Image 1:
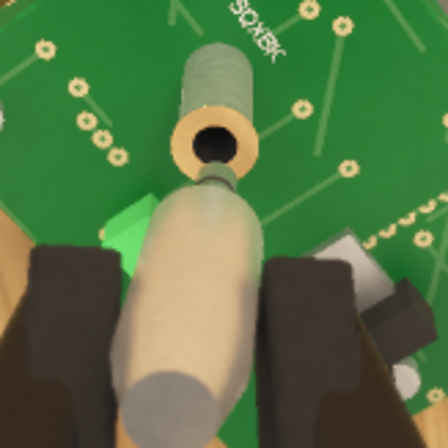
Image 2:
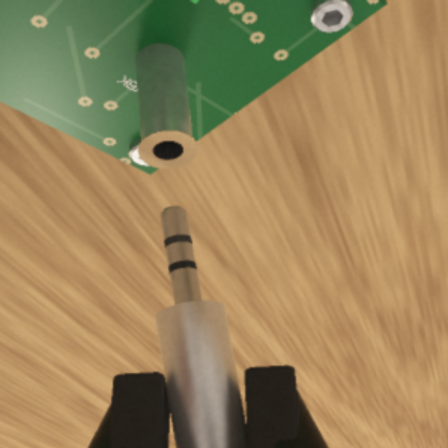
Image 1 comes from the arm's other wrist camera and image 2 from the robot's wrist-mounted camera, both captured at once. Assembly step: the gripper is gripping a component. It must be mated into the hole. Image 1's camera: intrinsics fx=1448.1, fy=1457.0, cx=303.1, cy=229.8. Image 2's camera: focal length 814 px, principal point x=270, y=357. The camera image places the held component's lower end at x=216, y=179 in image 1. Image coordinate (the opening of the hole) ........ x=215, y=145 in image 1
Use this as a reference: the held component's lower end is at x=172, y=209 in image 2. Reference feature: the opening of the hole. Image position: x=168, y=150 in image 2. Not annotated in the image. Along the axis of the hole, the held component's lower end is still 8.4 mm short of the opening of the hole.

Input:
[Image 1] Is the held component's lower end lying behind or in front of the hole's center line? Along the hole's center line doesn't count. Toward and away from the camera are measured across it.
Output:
in front
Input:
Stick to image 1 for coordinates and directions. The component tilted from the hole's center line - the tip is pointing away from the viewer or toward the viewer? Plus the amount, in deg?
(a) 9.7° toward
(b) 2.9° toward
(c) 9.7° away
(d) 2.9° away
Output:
c
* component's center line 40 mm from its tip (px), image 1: x=172, y=403
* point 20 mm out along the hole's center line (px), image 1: x=209, y=265
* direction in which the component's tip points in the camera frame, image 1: [0.01, -0.36, 0.93]
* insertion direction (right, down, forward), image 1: [-0.03, -0.51, 0.86]
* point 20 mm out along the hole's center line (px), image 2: x=180, y=284
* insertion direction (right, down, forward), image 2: [-0.13, -0.91, 0.39]
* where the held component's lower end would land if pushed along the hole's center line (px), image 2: x=167, y=156
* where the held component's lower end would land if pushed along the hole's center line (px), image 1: x=218, y=133
